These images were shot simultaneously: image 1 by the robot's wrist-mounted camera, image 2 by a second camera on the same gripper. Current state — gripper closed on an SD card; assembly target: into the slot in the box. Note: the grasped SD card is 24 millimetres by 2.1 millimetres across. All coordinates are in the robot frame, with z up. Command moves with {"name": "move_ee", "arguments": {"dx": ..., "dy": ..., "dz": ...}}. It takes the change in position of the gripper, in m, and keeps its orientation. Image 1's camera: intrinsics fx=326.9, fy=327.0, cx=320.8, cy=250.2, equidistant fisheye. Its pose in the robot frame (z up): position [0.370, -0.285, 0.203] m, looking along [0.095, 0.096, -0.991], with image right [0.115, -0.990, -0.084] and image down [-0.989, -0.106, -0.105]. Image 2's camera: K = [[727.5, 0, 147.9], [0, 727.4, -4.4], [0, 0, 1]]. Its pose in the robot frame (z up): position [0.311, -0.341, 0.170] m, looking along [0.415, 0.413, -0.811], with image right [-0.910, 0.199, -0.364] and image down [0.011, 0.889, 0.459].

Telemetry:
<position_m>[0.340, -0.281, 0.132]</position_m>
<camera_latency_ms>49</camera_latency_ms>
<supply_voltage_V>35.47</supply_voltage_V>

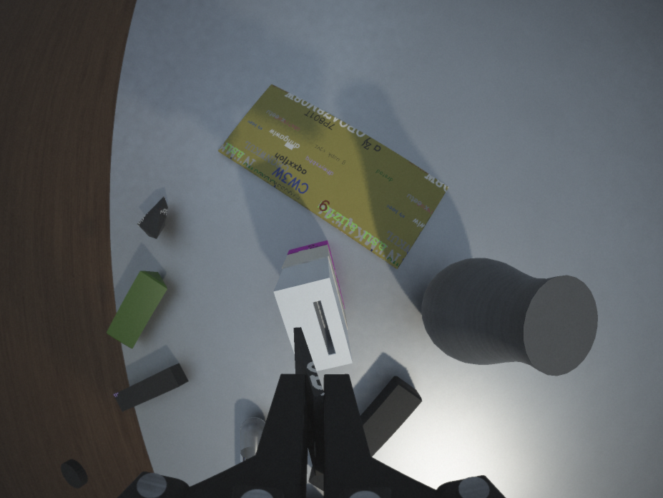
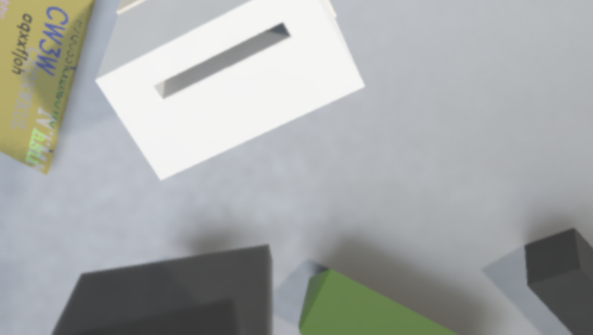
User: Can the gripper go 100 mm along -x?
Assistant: {"name": "move_ee", "arguments": {"dx": -0.100, "dy": 0.000, "dz": 0.000}}
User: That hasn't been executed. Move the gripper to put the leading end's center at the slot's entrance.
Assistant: {"name": "move_ee", "arguments": {"dx": 0.006, "dy": -0.004, "dz": -0.041}}
